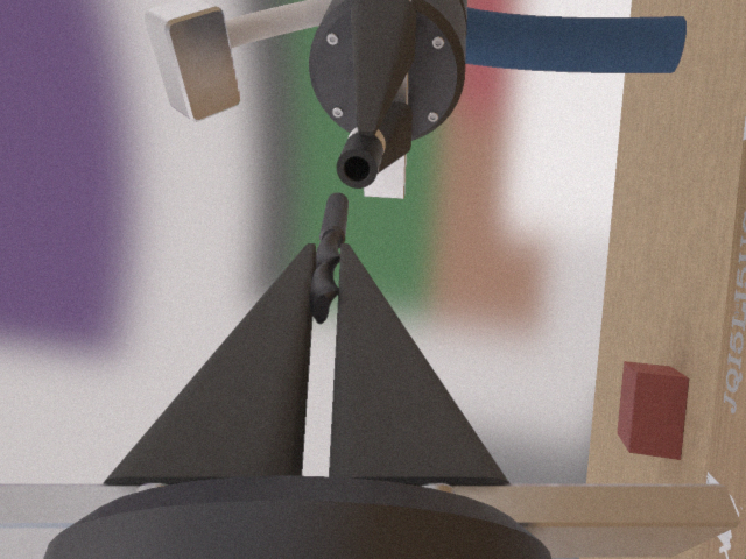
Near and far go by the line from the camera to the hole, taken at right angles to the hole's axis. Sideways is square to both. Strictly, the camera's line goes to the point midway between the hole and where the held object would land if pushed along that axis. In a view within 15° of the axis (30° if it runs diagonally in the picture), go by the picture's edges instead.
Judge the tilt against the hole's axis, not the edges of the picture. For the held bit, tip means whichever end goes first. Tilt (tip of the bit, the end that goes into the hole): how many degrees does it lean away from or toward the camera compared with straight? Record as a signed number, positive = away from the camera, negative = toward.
11°
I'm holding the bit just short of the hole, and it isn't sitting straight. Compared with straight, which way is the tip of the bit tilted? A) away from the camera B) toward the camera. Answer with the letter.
A
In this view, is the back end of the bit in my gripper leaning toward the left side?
No
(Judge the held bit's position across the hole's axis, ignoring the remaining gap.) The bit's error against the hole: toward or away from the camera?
Away
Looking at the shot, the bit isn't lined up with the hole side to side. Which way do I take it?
Right
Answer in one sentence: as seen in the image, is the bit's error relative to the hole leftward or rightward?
Its error is leftward.
